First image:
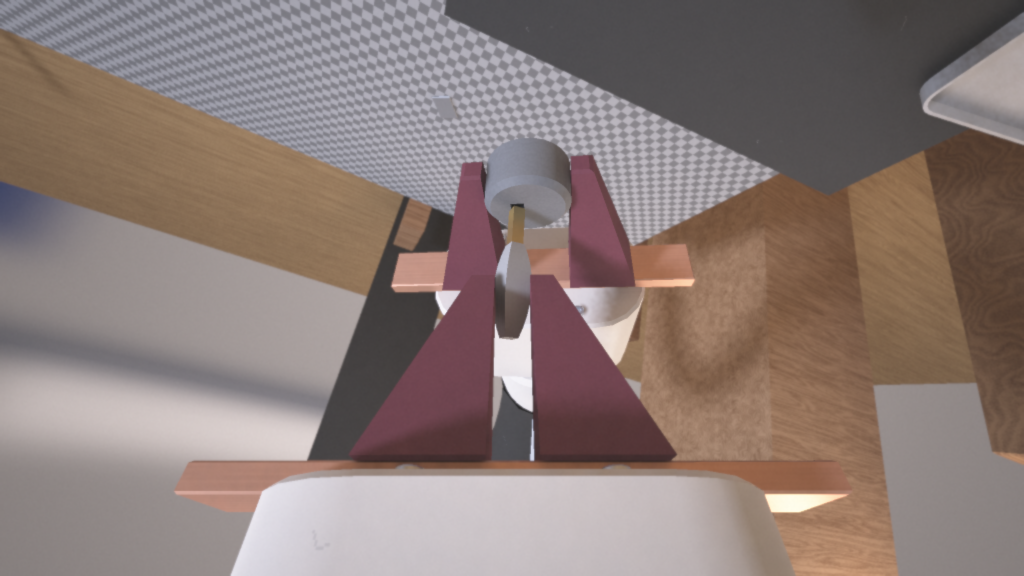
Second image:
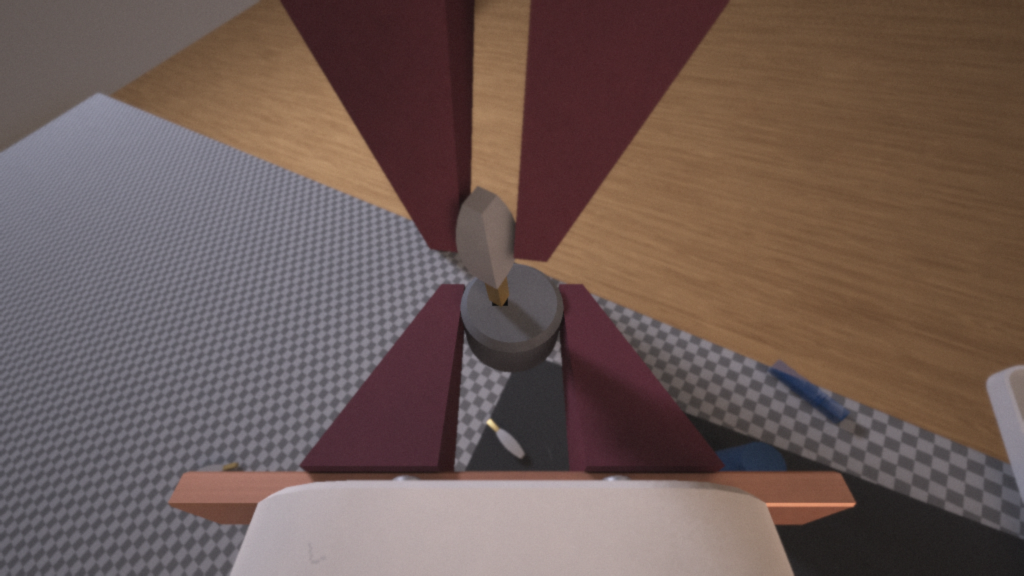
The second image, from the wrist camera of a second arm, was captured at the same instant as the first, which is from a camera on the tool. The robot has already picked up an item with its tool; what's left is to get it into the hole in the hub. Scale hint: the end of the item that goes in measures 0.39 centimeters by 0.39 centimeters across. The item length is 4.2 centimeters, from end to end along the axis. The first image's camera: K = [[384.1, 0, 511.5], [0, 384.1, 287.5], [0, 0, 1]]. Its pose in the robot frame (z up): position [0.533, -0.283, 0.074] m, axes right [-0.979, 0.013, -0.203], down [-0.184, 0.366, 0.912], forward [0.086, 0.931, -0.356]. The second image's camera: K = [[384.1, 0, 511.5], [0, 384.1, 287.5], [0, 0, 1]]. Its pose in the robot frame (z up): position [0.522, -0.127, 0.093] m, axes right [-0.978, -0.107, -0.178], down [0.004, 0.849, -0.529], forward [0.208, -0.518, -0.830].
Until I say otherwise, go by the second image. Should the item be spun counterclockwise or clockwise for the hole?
Counterclockwise

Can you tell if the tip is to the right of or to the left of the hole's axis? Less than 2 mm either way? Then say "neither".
neither

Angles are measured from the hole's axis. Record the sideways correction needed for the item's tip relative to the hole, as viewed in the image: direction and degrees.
Left, 3°

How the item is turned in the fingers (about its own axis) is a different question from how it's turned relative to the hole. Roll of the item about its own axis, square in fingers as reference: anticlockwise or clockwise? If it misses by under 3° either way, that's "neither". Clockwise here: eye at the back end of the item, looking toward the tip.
clockwise

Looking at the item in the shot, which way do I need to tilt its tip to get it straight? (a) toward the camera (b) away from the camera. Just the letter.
a

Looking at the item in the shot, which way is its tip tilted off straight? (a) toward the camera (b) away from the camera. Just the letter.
b
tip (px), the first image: [517, 208]
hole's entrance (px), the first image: [517, 207]
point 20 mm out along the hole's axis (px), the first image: [516, 263]
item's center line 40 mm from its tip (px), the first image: [509, 332]
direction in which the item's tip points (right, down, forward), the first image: [0.06, -0.96, 0.26]
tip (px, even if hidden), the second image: [499, 298]
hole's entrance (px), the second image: [500, 299]
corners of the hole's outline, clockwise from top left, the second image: [492, 292], [508, 292], [508, 306], [491, 306]
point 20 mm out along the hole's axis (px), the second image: [497, 253]
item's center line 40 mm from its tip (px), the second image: [481, 206]
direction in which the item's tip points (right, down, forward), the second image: [0.05, 0.43, 0.90]
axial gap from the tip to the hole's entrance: 0.4 mm
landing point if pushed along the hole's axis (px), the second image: [499, 299]
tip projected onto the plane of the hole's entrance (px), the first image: [517, 207]
